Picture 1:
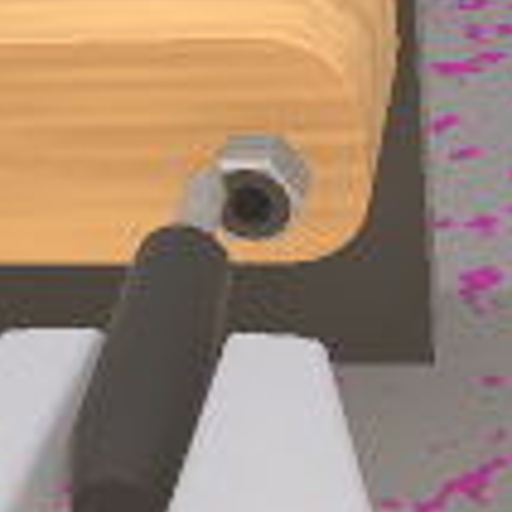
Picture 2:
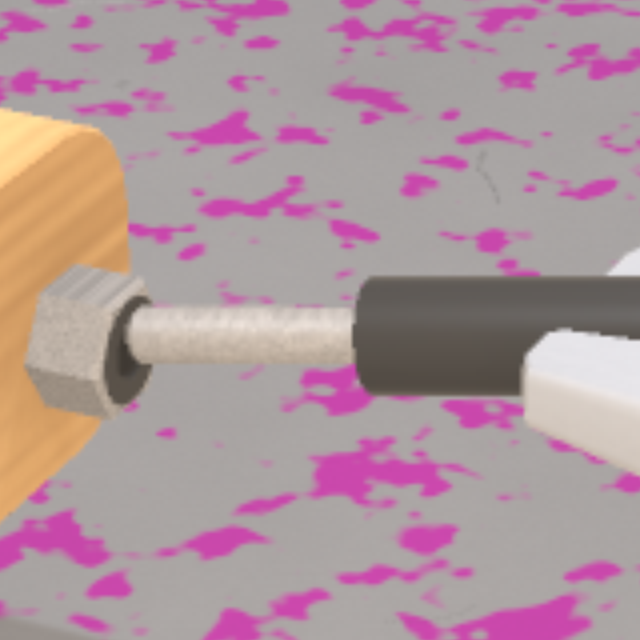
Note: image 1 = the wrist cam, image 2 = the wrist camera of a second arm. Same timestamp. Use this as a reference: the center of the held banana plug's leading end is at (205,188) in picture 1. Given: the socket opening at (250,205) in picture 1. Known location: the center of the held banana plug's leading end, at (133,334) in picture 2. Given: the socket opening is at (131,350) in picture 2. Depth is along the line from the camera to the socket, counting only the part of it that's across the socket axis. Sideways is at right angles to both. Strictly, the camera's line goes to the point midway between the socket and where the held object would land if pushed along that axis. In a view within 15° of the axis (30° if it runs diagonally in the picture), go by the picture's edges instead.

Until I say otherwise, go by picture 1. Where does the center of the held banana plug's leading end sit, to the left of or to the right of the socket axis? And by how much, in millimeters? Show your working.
Tip at (205,188), socket at (250,205)
Gap along the axis ≈ 2.2 mm
Pushed straight in, it lands at (210,176)
Its miss has a component of 47.6 px left
Scale that way ≈ 10.37 px/mm
Offset = 47.6 / 10.37 = 4.6 mm
Final answer: 4.6 mm left
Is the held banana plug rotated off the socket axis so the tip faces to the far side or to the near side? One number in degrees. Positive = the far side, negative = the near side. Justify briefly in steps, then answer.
If it were straight, the held banana plug would be seen about 34° from end-on
It's seen about 23° from end-on
Its back end leans 34 - 23 = 11° to the near side, so its tip points to the far side
Final answer: 11
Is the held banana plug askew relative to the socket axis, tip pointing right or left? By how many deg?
3° left
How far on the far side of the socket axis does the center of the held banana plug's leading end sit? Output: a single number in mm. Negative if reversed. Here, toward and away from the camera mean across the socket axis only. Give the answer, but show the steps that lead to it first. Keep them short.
Picture 1: tip at (205,188), socket at (250,205)
Picture 2: tip at (133,334), socket at (131,350)
Let g be the gap along the axis, d the offset away from picture 1's camera, and s the offset to the right in picture 1
s ≈ -4.6 mm
In picture 1 it looks -0.2 mm out along the axis: 0.56 g + 0.83 d + 0.03 s = -0.2
In picture 2 it looks 0.0 mm out along the axis: 0.9 g + 0.04 d + 0.43 s = 0.0
Solving: g = 2.3 mm, d = -1.6 mm
Final answer: -1.6
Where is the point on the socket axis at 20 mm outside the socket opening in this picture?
(210,328)
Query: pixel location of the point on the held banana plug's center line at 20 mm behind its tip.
(180,280)
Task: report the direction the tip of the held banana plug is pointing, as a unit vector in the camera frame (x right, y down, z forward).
[-0.02, -0.54, 0.84]
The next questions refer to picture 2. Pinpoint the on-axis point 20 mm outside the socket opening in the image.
(382,405)
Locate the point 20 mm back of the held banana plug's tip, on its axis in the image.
(400,336)
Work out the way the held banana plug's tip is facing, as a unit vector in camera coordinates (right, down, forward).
[-0.95, -0.02, 0.30]
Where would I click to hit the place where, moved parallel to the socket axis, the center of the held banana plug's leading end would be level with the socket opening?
(106,328)
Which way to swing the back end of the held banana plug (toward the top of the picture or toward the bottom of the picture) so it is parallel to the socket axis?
down
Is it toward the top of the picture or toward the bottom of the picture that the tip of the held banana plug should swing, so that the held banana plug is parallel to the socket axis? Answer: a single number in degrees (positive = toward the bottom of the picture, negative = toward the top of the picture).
-11
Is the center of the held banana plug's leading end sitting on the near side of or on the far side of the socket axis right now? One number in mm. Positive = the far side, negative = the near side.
-4.7
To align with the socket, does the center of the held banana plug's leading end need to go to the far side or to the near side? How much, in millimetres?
4.7 mm to the far side
